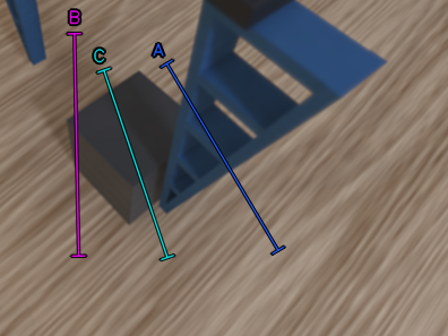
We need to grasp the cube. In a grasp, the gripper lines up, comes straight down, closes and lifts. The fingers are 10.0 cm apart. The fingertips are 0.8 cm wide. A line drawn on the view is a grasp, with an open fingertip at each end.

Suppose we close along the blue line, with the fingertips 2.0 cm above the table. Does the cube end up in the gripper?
No.
